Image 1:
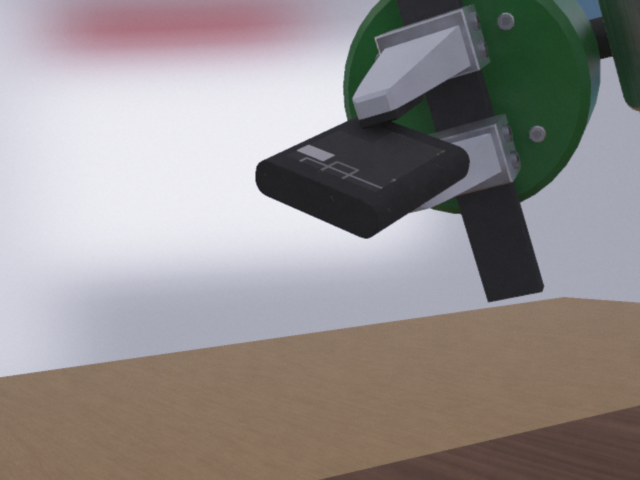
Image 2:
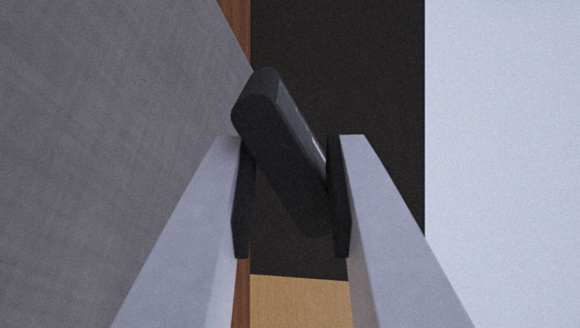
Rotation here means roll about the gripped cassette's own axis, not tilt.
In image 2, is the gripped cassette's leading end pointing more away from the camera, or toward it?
away

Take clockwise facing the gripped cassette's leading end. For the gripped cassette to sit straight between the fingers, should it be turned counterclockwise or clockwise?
counterclockwise

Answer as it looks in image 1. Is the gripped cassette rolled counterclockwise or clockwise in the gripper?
clockwise
